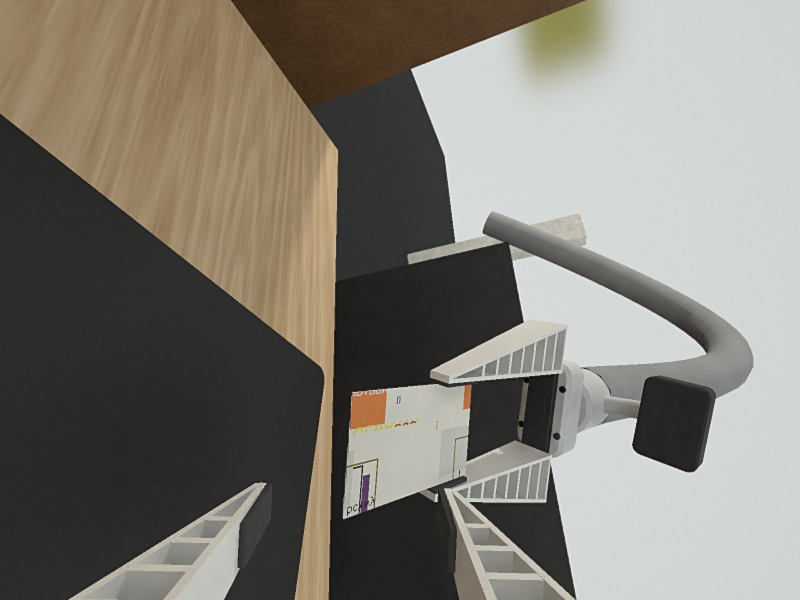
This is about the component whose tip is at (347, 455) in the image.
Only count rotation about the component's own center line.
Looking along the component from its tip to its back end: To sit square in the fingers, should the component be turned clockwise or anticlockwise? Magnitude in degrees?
Clockwise, 4°
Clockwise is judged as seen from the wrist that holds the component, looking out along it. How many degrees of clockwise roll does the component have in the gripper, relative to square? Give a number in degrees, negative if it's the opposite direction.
4
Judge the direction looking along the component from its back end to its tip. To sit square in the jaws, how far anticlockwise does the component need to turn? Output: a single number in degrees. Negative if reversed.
4
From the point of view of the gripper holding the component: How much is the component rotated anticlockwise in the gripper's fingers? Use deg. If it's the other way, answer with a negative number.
-4
